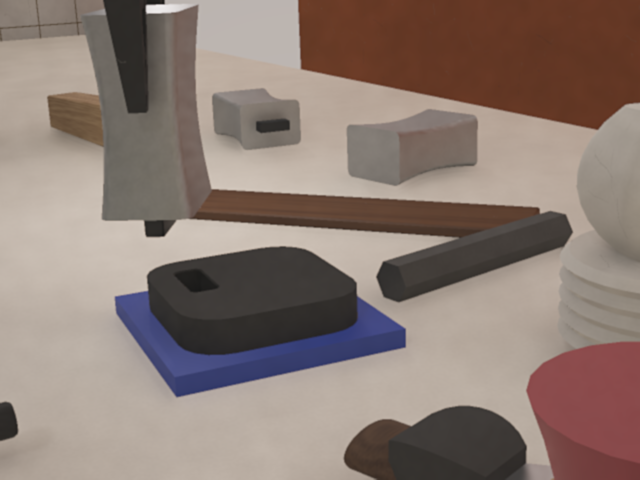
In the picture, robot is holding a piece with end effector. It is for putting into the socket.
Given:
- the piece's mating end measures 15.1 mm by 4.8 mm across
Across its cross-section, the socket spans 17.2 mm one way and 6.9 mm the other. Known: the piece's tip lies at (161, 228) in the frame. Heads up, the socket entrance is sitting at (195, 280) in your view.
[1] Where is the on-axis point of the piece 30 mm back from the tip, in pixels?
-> (151, 108)
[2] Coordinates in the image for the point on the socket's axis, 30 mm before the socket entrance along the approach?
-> (186, 162)
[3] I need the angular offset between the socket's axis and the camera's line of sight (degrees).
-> 71°
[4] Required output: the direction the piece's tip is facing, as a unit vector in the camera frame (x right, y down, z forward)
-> [0.04, 0.96, 0.29]
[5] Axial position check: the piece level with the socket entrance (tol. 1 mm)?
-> No
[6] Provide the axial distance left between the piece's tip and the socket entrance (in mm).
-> 13.4 mm
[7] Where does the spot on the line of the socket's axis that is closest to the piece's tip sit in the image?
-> (191, 228)
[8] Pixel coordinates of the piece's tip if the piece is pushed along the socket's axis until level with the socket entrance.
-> (166, 280)
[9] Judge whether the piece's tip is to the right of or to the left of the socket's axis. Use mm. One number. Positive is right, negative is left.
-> -7.4
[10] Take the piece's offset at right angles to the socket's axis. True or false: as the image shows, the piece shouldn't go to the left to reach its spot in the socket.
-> True
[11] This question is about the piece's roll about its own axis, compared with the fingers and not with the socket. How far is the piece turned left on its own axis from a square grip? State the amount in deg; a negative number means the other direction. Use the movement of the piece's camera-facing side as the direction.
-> 7
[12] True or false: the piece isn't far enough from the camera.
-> False
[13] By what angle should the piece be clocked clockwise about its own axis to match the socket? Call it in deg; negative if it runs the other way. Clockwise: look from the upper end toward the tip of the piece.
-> -28
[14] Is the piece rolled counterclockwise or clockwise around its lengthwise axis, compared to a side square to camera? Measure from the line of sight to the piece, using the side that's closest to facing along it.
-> Clockwise
